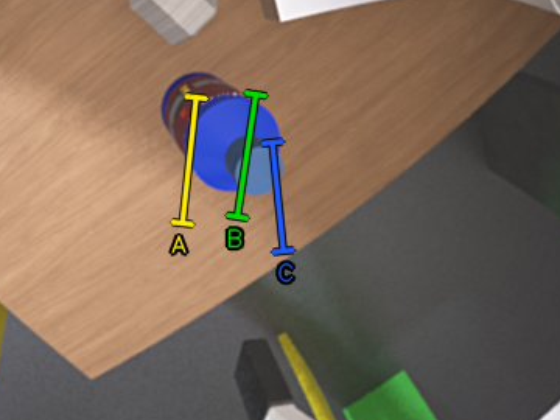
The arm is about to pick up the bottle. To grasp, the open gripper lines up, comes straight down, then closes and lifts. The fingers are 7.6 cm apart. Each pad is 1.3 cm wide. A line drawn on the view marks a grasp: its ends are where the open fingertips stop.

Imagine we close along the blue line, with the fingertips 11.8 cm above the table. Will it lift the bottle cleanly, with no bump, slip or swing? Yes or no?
No
